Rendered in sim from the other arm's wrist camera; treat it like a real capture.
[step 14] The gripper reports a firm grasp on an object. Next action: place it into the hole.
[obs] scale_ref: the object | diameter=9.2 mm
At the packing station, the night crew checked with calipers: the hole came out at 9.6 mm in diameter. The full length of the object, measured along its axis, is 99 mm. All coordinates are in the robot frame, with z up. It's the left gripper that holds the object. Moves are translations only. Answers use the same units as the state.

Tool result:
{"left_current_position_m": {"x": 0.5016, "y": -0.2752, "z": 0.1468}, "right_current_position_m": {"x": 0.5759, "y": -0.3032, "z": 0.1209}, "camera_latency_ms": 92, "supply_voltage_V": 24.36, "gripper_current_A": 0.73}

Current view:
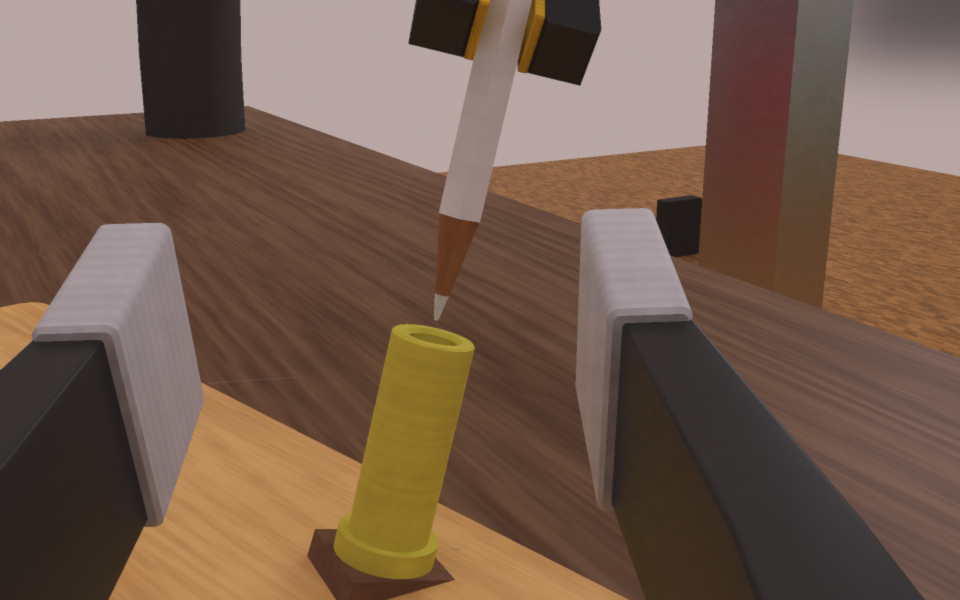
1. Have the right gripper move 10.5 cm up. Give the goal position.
{"x": 0.5759, "y": -0.3032, "z": 0.2259}
